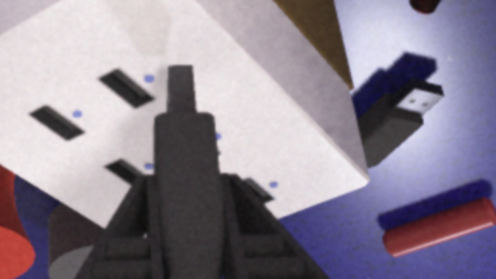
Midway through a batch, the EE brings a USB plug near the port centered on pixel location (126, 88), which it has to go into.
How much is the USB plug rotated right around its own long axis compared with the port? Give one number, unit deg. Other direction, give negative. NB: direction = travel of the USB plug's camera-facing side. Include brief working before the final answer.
Across its tip, its midline runs from [167, 87] to [191, 86]
Matched to the port, that would run from [169, 92] to [189, 81]
So it's rolled about 36° right
So: 36
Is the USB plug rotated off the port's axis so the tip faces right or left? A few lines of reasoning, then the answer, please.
Tip at [179, 87]
30 mm back along its center line: [188, 220]
If it were straight, that would be at [194, 229]
The difference has a component of 5.3 px left
At about 6.05 px/mm, that's 5.3 / 6.05 = 0.9 mm
Its tail end leans asin(0.9 / 30) = 2° that way, so its tip points right
So: Right
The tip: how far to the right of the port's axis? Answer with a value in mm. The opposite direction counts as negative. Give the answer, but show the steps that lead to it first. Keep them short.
Tip at [179, 87], port at [126, 88]
Gap along the axis ≈ 4.6 mm
Pushed straight in, it lands at [177, 67]
Its miss has a component of 52.0 px right
Scale that way ≈ 5.29 px/mm
Offset = 52.0 / 5.29 = 9.8 mm
So: 9.8
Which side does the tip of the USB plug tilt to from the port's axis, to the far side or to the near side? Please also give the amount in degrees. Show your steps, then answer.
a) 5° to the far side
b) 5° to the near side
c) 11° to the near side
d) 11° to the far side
If it were straight, the USB plug would be seen about 52° from end-on
It's seen about 47° from end-on
Its tail end leans 52 - 47 = 5° to the near side, so its tip points to the far side
So: a
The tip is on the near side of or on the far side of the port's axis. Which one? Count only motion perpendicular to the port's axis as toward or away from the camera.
Near side
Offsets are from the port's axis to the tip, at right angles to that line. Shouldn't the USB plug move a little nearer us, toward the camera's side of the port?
No
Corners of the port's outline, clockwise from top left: [97, 78], [117, 68], [155, 99], [135, 108]
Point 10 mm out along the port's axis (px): [129, 131]
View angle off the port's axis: 52°
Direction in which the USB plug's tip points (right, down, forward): [-0.02, -0.80, 0.60]
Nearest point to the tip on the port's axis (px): [128, 107]
